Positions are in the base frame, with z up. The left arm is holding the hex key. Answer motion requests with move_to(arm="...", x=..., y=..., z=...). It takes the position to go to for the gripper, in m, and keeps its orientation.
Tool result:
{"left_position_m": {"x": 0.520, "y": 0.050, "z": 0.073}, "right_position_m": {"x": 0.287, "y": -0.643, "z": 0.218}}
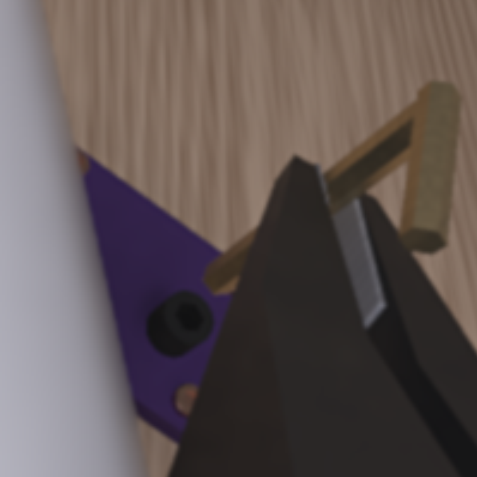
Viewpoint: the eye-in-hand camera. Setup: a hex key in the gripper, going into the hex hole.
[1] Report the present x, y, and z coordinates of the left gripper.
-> {"x": 0.520, "y": 0.050, "z": 0.073}
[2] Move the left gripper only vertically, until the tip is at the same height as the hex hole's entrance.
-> move_to(arm="left", x=0.520, y=0.050, z=0.050)
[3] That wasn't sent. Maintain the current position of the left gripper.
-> move_to(arm="left", x=0.520, y=0.050, z=0.073)
